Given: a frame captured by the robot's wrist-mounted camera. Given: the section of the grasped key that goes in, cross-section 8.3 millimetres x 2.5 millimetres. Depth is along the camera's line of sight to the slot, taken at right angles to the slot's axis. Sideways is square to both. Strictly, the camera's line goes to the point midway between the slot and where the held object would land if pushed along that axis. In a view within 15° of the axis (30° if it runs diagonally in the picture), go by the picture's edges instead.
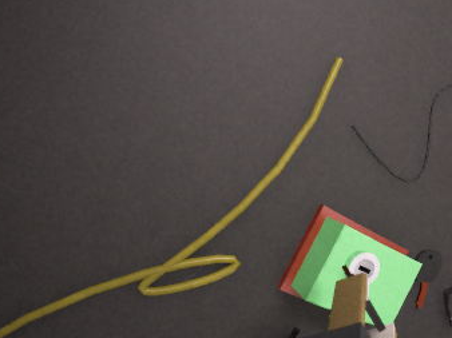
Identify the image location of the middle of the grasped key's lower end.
(345, 269)
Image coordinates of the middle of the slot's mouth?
(364, 269)
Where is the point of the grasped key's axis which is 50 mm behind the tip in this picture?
(374, 317)
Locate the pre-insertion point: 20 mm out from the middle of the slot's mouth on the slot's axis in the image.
(381, 279)
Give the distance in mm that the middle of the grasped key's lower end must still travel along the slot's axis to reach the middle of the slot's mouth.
20.2 mm
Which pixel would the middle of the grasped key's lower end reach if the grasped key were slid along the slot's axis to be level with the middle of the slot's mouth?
(329, 258)
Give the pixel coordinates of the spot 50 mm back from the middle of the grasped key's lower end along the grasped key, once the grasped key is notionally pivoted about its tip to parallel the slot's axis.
(398, 302)
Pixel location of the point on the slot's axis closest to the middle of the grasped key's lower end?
(381, 279)
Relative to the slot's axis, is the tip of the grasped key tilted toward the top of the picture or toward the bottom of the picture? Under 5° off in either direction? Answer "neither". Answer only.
up
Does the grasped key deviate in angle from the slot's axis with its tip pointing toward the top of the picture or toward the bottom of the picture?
up
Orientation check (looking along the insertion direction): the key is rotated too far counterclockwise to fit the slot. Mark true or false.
False
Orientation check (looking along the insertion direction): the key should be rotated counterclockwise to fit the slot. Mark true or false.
True
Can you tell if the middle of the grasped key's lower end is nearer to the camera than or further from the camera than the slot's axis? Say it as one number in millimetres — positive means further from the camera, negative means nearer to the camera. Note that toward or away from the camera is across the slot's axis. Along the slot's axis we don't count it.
-24.7
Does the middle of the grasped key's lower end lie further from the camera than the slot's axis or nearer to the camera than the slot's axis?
nearer
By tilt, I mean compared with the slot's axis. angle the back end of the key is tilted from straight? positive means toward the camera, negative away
+6°
